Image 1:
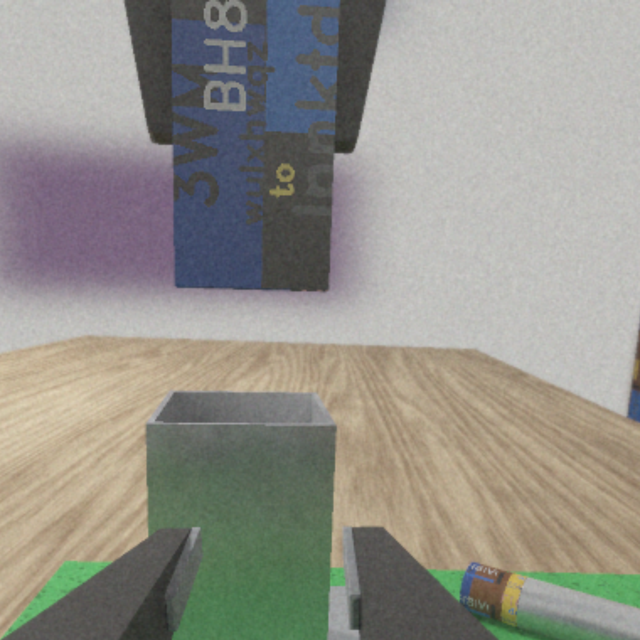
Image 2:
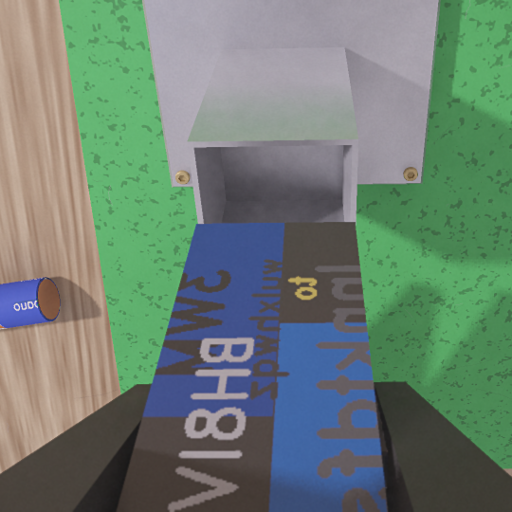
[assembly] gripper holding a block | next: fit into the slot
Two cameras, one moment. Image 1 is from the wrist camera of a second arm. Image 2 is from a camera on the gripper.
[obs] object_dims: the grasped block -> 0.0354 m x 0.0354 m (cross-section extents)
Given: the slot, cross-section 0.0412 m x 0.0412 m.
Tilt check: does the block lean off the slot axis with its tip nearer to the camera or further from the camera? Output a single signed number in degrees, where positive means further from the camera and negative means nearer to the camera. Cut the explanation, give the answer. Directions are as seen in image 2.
0
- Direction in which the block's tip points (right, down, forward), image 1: [-0.03, 0.98, 0.19]

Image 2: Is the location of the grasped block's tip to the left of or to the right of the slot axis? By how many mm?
2.0 mm right

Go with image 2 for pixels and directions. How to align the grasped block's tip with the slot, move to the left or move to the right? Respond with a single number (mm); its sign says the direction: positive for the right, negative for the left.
-2.0
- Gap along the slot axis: 31.0 mm
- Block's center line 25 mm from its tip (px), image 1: (253, 187)
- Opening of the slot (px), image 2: (276, 214)
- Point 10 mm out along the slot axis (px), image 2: (274, 233)

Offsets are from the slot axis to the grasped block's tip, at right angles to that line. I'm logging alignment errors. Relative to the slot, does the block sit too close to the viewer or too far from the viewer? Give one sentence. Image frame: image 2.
It sits too far from the viewer.
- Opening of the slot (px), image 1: (243, 405)
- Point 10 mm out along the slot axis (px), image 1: (243, 368)
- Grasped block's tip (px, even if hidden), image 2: (279, 284)
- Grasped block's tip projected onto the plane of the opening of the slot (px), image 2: (283, 216)
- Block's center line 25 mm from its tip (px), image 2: (274, 358)
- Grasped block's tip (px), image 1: (252, 288)

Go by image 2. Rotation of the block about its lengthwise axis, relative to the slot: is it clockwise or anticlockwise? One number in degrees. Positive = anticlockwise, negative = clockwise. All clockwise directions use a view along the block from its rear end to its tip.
0
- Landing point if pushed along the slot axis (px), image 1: (250, 406)

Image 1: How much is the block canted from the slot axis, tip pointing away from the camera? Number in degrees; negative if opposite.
0
